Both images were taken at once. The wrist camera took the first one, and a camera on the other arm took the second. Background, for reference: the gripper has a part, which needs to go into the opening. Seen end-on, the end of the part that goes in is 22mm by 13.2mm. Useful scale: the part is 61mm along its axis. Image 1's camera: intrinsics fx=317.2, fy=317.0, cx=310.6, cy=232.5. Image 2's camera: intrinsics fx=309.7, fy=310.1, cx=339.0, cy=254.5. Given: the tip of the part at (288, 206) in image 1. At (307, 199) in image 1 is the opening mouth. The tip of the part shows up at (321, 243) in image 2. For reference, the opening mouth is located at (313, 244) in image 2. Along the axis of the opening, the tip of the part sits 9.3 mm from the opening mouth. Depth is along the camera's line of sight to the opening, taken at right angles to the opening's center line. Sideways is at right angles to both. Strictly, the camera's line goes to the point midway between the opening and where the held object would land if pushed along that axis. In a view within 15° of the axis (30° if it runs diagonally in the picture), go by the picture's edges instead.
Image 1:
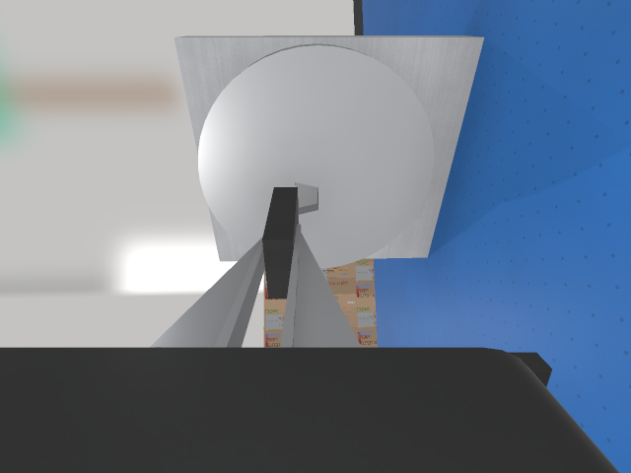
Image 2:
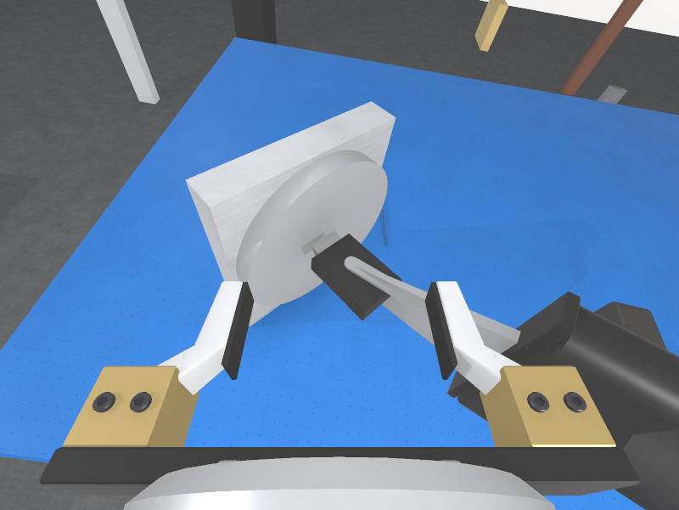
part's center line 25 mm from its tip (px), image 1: (285, 229)
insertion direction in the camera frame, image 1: [-0.03, -0.55, 0.83]
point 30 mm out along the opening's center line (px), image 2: (339, 270)
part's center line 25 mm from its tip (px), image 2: (345, 265)
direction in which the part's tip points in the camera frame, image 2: [-0.68, -0.63, 0.38]
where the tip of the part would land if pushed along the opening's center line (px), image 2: (313, 235)
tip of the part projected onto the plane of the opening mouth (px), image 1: (288, 199)
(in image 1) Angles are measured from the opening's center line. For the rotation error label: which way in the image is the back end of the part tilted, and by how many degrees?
Left, 2°
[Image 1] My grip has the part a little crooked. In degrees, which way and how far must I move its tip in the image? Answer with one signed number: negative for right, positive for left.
2°
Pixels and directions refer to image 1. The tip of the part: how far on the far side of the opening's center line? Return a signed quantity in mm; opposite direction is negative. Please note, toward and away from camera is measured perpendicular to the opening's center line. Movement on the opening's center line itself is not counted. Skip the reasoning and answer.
0.6
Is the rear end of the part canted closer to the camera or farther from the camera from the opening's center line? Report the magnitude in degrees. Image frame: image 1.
0°
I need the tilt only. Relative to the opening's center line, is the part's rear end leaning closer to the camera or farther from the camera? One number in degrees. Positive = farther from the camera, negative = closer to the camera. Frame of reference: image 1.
0
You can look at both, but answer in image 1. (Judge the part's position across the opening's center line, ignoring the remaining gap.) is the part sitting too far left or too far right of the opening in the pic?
too far left
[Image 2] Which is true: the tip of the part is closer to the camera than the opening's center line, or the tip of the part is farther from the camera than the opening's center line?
closer
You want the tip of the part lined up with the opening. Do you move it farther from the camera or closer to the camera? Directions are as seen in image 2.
farther
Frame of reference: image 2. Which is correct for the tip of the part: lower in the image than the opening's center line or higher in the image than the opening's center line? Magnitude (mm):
5.3 mm higher
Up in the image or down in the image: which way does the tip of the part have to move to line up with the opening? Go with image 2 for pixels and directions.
down
